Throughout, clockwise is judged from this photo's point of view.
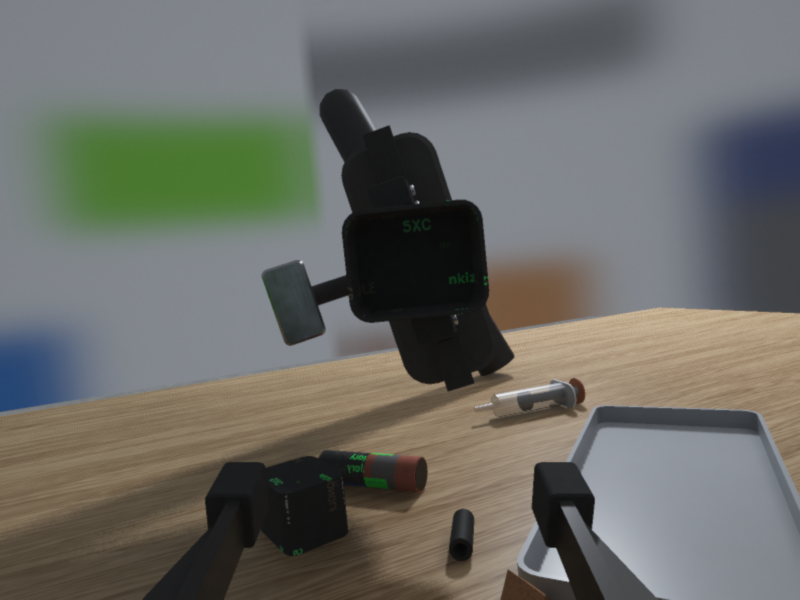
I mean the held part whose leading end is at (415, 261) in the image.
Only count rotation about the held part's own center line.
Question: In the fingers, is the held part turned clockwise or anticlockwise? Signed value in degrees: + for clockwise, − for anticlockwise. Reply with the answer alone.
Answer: 12.6
